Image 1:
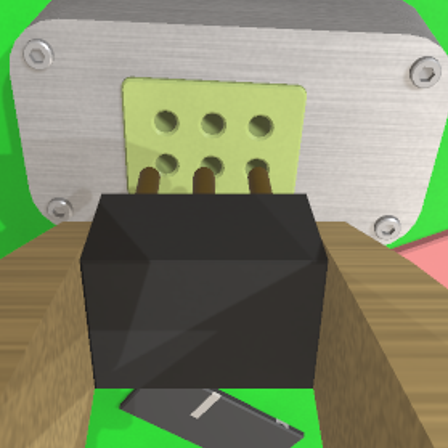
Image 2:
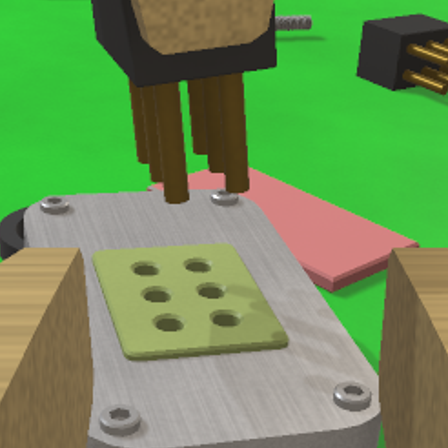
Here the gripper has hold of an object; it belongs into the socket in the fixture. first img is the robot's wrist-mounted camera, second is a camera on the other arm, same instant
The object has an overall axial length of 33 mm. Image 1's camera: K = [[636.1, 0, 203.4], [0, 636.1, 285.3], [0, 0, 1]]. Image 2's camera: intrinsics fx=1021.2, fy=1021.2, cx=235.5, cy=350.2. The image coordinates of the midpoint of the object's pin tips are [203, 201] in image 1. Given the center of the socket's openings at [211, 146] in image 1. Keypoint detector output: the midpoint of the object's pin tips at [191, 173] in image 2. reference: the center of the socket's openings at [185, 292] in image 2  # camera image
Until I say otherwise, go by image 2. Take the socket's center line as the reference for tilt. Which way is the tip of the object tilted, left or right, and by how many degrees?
Right, 7.5 degrees
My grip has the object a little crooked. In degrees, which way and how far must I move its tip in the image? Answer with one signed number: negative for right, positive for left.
7.5°
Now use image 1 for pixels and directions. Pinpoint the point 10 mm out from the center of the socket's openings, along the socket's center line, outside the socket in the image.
[208, 175]
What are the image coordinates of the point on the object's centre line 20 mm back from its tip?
[203, 268]
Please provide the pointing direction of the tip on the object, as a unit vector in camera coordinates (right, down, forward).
[0.00, -0.53, 0.85]
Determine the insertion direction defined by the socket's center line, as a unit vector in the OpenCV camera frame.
[0.06, -0.63, 0.78]
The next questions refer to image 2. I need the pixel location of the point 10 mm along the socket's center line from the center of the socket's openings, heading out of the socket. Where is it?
[188, 228]
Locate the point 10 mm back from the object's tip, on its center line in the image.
[184, 100]
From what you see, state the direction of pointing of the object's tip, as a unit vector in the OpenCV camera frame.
[0.06, 0.86, 0.50]
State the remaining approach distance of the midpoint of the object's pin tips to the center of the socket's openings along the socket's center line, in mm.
18 mm
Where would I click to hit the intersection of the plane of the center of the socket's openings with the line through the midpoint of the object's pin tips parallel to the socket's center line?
[185, 292]
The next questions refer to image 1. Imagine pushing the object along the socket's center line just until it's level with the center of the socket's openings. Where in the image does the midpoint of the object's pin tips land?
[210, 146]
